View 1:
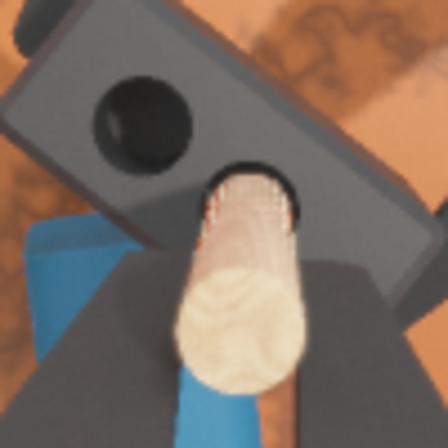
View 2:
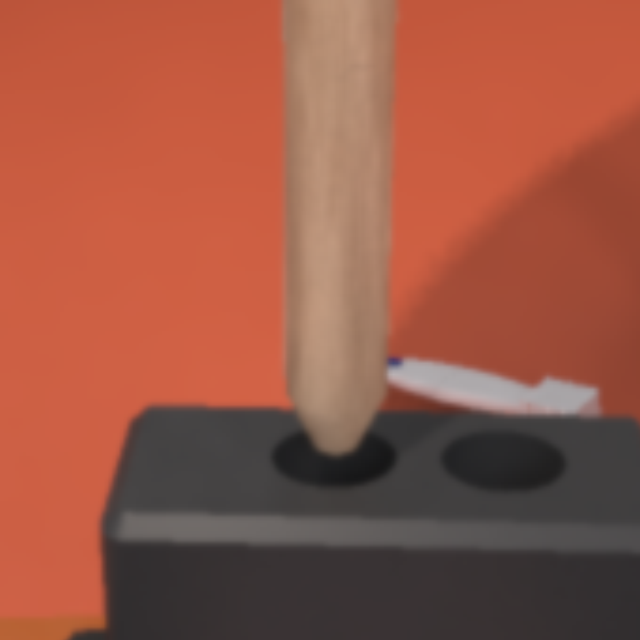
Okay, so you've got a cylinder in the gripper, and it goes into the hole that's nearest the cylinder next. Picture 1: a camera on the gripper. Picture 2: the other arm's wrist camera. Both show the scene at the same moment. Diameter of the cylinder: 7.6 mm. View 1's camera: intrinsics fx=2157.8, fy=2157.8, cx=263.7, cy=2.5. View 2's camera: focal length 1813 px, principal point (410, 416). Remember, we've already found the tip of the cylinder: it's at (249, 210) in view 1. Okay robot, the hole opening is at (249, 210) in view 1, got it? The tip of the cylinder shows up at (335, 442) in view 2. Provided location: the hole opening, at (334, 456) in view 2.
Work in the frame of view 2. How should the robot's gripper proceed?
It's lined up and straight, so guide it straight in.
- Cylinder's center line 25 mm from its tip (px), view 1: (247, 239)
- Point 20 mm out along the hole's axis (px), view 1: (247, 233)
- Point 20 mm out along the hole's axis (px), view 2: (336, 211)
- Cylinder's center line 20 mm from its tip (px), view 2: (338, 195)
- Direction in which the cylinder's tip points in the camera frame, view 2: [-0.03, 0.88, 0.47]
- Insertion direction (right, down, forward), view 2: [-0.03, 0.88, 0.47]
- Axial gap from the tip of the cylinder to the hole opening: 1.3 mm
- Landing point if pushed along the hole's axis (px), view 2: (335, 457)
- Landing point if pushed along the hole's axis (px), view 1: (249, 208)
